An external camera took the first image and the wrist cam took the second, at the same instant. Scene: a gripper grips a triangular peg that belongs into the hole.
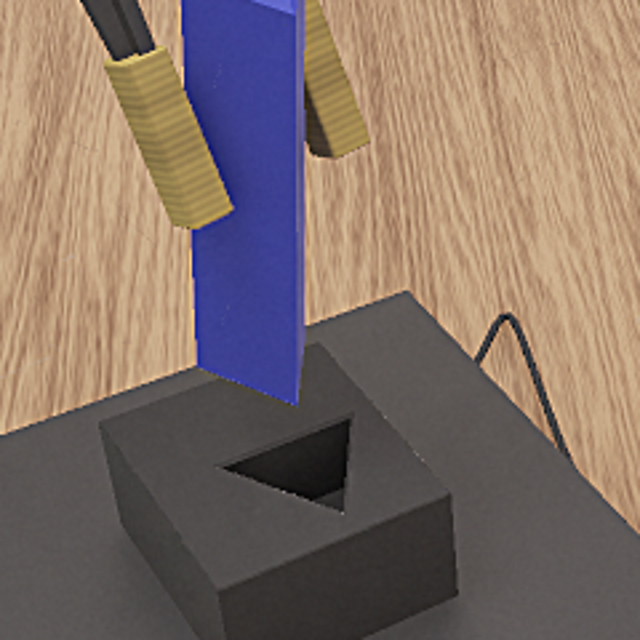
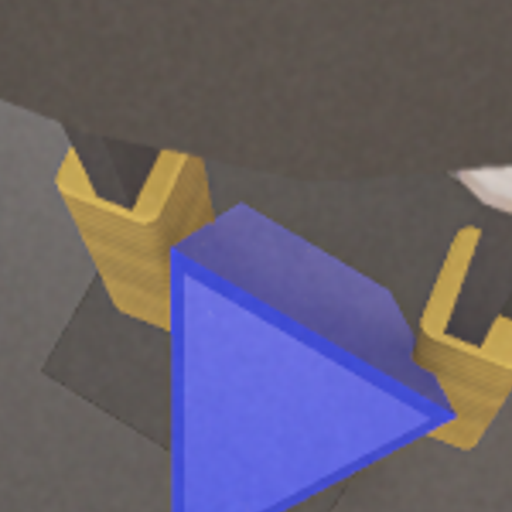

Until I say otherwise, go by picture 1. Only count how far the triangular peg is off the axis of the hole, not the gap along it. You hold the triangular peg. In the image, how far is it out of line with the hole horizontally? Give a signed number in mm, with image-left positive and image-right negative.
+6.1 mm
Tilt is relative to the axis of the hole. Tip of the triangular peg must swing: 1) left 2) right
2
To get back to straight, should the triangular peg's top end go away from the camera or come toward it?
Toward
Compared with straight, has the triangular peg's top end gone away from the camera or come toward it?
Away
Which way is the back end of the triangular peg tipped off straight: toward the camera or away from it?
The back end is tipped away from the camera.
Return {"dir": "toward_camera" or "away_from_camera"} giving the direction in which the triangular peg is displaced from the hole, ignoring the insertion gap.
{"dir": "away_from_camera"}
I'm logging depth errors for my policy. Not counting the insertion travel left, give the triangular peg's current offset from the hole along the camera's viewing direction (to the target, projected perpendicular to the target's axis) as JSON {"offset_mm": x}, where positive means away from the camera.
{"offset_mm": 10.2}
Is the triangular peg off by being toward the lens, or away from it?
Away from the lens, 10.2 mm.
